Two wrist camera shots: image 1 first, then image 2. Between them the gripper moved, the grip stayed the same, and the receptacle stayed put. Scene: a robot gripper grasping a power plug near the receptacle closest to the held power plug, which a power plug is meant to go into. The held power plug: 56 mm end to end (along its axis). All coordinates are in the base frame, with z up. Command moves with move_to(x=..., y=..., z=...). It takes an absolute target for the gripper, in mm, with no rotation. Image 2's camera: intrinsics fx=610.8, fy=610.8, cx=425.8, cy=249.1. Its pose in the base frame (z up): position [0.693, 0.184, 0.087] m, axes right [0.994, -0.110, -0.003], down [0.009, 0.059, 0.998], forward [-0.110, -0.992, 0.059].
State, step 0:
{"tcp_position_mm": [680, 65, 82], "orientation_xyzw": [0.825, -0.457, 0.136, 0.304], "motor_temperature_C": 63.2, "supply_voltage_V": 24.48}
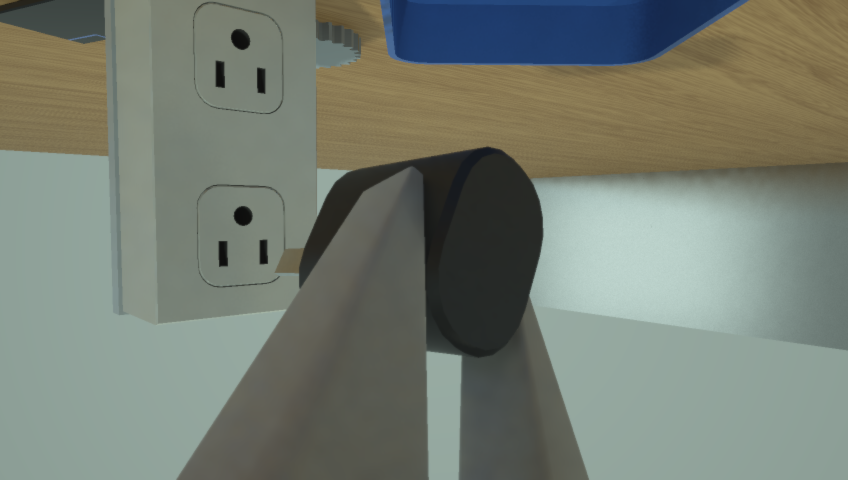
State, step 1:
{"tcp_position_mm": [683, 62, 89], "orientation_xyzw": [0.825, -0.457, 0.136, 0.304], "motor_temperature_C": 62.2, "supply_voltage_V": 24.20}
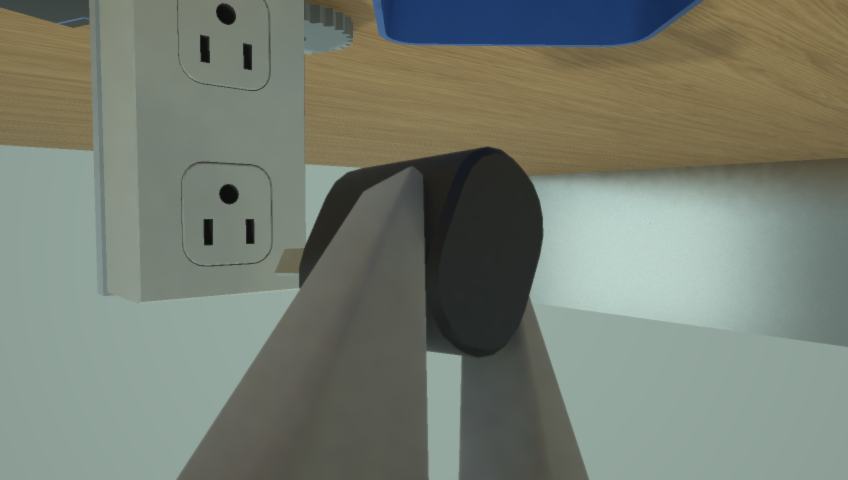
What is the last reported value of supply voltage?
24.20 V
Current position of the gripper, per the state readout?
[683, 62, 89]
